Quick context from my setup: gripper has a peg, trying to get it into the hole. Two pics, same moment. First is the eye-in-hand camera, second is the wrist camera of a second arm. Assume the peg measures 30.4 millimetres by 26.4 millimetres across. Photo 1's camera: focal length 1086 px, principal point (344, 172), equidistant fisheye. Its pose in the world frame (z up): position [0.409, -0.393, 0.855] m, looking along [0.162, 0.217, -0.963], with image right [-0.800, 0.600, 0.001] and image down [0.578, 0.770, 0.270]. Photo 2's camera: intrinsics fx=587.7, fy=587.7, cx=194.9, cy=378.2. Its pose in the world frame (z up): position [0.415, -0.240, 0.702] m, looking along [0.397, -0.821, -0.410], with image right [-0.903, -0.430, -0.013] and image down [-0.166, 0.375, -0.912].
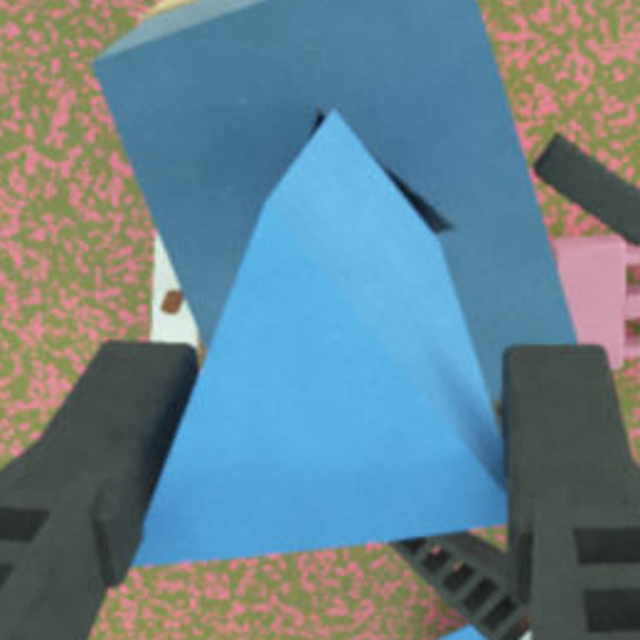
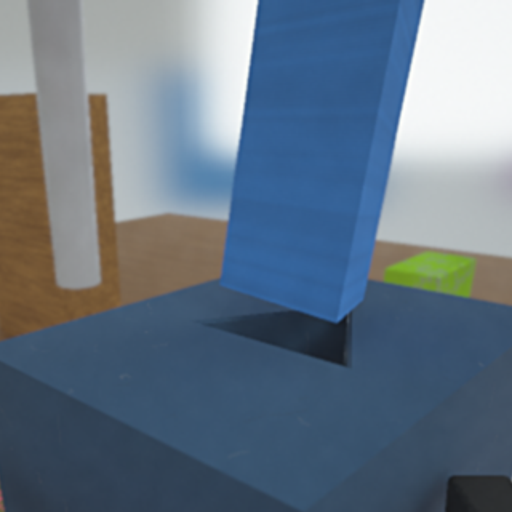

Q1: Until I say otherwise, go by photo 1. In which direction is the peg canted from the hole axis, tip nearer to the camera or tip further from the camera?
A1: Further

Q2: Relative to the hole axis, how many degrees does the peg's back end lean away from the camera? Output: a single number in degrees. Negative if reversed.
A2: -9

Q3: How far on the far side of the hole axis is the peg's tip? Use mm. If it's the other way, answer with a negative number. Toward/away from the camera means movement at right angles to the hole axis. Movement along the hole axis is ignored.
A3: -2

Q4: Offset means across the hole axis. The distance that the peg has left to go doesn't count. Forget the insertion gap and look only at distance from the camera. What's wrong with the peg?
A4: Too close to the camera.

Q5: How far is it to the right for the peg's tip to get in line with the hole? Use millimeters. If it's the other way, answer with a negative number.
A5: 1

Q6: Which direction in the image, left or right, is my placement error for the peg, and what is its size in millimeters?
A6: Left, 1 mm

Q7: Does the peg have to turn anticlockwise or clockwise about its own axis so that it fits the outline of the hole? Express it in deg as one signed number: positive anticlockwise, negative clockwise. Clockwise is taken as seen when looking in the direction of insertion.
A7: 10

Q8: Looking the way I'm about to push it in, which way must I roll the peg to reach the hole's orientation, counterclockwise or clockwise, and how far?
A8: Counterclockwise, 10°.

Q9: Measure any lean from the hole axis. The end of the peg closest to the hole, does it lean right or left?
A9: It leans right.

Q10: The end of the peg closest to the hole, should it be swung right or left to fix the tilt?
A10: It should be swung left.
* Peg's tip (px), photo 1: (348, 205)
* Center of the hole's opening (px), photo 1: (351, 209)
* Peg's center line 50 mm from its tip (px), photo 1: (338, 258)
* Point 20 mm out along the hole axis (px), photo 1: (352, 246)
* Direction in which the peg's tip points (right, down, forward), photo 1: [0.03, -0.11, 0.99]
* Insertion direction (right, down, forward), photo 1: [0.00, -0.27, 0.96]
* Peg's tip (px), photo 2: (305, 301)
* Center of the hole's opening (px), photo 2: (296, 328)
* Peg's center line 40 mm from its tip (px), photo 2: (346, 68)
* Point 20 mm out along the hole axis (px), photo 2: (302, 220)
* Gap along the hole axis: 5 mm
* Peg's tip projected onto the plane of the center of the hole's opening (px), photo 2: (303, 325)
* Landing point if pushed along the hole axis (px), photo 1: (348, 197)

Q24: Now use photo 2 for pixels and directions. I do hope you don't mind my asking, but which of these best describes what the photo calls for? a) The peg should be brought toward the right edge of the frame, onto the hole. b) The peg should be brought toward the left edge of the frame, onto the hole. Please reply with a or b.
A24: b
